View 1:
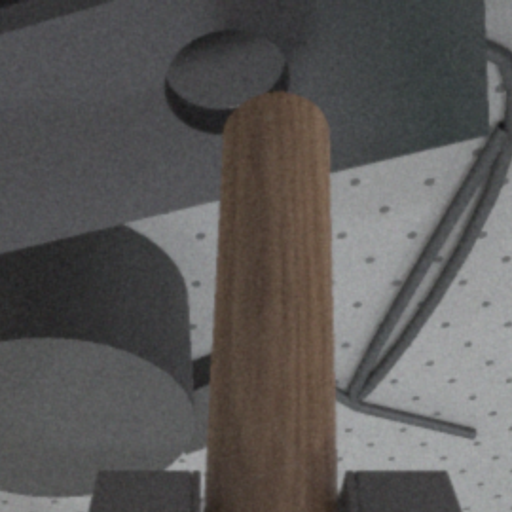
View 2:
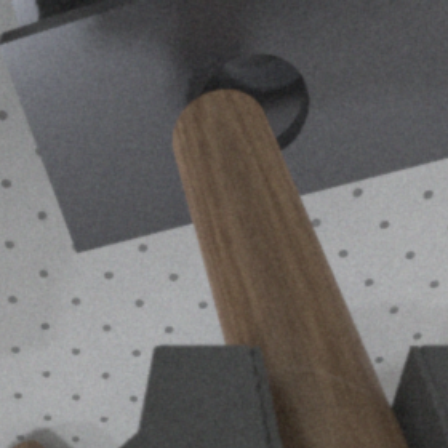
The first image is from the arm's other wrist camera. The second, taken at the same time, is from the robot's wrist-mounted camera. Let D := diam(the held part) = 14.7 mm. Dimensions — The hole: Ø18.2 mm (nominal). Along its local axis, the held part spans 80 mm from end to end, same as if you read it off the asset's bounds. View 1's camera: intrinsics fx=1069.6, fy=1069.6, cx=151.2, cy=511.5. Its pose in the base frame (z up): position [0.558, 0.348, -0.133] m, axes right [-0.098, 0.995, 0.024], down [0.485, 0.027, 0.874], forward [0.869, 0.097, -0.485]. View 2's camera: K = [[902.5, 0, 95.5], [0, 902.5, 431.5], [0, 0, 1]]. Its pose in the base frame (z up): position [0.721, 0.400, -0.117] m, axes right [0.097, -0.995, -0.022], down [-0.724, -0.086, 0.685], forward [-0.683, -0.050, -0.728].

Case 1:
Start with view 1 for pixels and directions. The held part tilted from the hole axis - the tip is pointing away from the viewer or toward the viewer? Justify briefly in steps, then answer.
Tip at [275, 127]
50 mm back along its center line: [271, 413]
If it were straight, that would be at [309, 424]
The difference has a component of 13.7 px toward the viewer
At about 4.72 px/mm, that's 13.7 / 4.72 = 2.9 mm
Its tail end leans asin(2.9 / 50) = 3° that way, so its tip points away from the viewer
Final answer: away
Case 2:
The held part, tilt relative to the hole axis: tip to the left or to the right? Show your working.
Tip at [275, 127]
50 mm back along its center line: [271, 413]
If it were straight, that would be at [309, 424]
The difference has a component of 36.9 px to the left
At about 8.62 px/mm, that's 36.9 / 8.62 = 4.3 mm
Its tail end leans asin(4.3 / 50) = 5° that way, so its tip points to the right
Final answer: right
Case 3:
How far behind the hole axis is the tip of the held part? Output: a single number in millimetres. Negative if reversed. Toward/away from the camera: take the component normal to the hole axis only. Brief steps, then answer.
View 1: tip at [275, 127], hole at [226, 84]
View 2: tip at [217, 129], hole at [253, 109]
Let g be the gap along the axis, d the offset away from view 1's camera, and s the offset to the right in view 1
s ≈ 6.3 mm
In view 1 it looks 6.4 mm out along the axis: 0.64 g + 0.77 d - 0.02 s = 6.4
In view 2 it looks 1.2 mm out along the axis: 0.42 g - 0.89 d - 0.16 s = 1.2
Solving: g = 8.4 mm, d = 1.5 mm
Final answer: +1.5
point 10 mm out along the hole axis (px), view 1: [230, 133]
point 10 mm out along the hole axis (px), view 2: [259, 137]
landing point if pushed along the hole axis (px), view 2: [213, 106]
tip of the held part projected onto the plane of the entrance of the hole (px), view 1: [271, 86]
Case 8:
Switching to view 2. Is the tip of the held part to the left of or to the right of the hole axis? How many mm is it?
left, 6.1 mm
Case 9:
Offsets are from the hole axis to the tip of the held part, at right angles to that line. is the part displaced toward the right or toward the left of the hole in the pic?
toward the left
